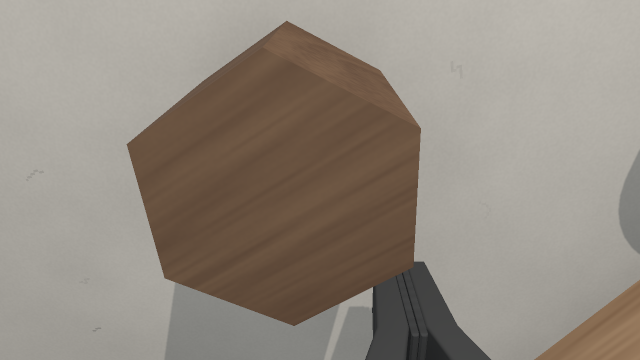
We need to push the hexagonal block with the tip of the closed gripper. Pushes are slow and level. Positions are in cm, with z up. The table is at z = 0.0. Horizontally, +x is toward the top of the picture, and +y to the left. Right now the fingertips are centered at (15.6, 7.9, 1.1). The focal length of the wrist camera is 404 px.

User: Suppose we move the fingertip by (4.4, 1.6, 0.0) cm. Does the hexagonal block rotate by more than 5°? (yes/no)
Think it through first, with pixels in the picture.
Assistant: The push goes from (397, 287) to (338, 124).
In the picture, it goes mostly up.
The center of mass is at (290, 157). Projected to the push's height, it's at (292, 140).
The push's line passes right of the center of mass.
Pushing up, right of the center of mass, turns it counterclockwise.
Answer: yes

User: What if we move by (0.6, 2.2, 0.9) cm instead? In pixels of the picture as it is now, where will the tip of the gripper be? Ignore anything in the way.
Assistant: (310, 293)
